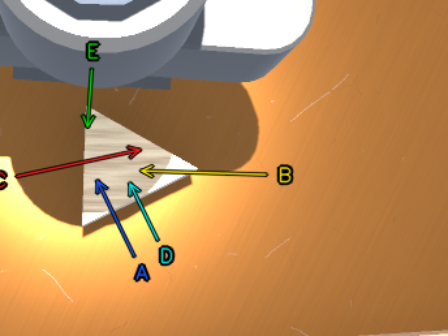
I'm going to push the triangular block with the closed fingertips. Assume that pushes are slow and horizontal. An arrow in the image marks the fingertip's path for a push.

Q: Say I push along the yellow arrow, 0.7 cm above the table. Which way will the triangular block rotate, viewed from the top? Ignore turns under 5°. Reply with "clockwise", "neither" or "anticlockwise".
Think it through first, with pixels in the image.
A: The push goes from (266, 174) to (141, 170).
In the image, it goes mostly left.
The center of mass is at (120, 169).
The push's line passes through the center of mass.
Pushing left, through the center of mass, slides it with almost no turn.
Answer: neither
